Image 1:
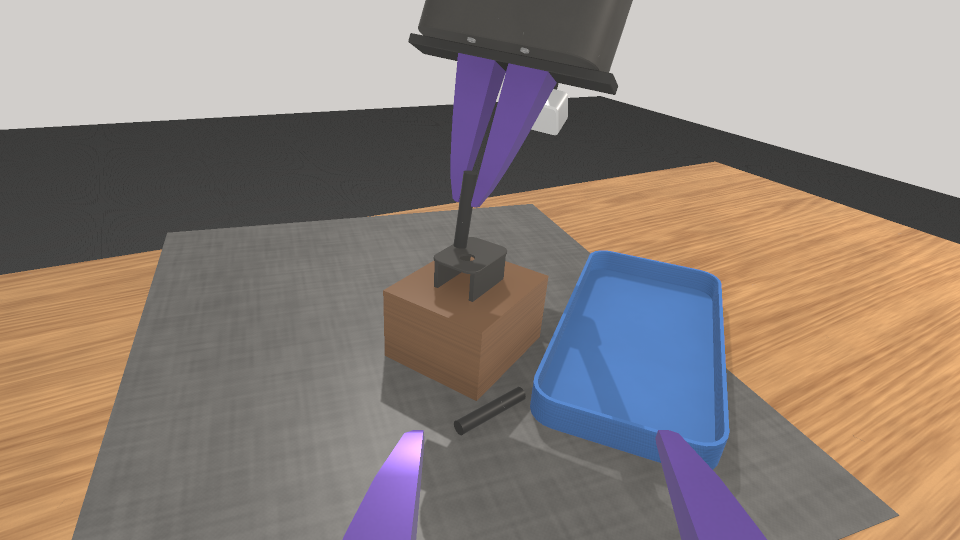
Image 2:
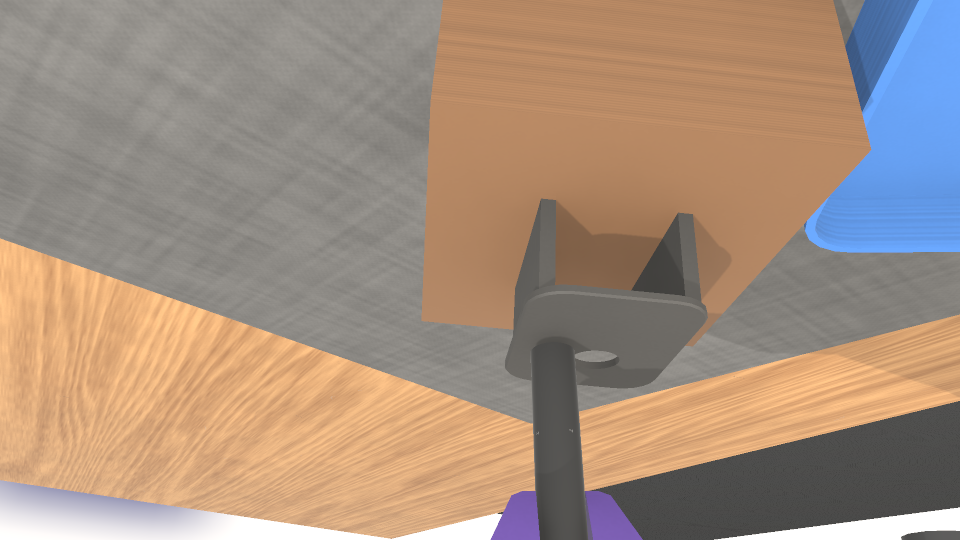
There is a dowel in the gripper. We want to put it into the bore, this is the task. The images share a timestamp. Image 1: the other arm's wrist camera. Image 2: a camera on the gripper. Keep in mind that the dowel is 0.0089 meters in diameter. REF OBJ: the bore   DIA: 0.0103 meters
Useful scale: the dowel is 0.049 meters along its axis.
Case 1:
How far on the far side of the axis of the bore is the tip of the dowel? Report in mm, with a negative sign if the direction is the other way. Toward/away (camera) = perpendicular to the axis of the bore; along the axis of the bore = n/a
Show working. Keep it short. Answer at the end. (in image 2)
Image 2: tip at x=552, y=352, bore at x=595, y=360
Image 1: tip at x=460, y=245, bore at x=467, y=257
Let g be the gap along the axis, d the offset away from image 2's camera, and s the offset to the right in image 2
s ≈ -8.8 mm
In image 2 it looks -1.5 mm out along the axis: 0.93 g + 0.38 d + 0.01 s = -1.5
In image 1 it looks 7.2 mm out along the axis: 0.89 g - 0.43 d - 0.16 s = 7.2
Solving: g = 2.2 mm, d = -9.0 mm
=> -9.0
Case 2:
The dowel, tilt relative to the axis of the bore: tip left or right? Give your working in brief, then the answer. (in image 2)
Tip at x=552, y=352
30 mm back along its center line: x=560, y=501
If it were straight, that would be at x=550, y=504
The difference has a component of 10.4 px right
At about 5.56 px/mm, that's 10.4 / 5.56 = 1.9 mm
Its rear end leans asin(1.9 / 30) = 4° that way, so its tip points left
=> Left
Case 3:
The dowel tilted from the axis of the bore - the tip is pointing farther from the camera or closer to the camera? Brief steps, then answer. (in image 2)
Tip at x=552, y=352
30 mm back along its center line: x=560, y=501
If it were straight, that would be at x=550, y=504
The difference has a component of 2.5 px closer to the camera
At about 1.15 px/mm, that's 2.5 / 1.15 = 2.2 mm
Its rear end leans asin(2.2 / 30) = 4° that way, so its tip points farther from the camera
=> Farther
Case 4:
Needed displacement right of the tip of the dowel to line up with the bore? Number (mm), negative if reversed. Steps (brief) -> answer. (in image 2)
Tip at x=552, y=352, bore at x=595, y=360
Gap along the axis ≈ 2.2 mm
Pushed straight in, it lands at x=552, y=342
Its miss has a component of 42.4 px left
Scale that way ≈ 4.83 px/mm
Offset = 42.4 / 4.83 = 8.8 mm
=> +8.8
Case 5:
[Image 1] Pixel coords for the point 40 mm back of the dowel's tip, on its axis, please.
x=468, y=187
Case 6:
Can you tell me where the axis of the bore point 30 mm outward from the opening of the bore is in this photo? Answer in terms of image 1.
x=469, y=213
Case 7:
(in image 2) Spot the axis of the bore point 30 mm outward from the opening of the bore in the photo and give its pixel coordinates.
x=597, y=504
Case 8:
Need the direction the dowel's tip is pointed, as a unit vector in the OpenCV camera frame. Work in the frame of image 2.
[0.01, -0.84, 0.55]
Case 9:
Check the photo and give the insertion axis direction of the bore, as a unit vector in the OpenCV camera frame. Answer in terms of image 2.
[0.06, -0.88, 0.48]
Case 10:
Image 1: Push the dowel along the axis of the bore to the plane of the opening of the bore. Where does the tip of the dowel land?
x=459, y=248
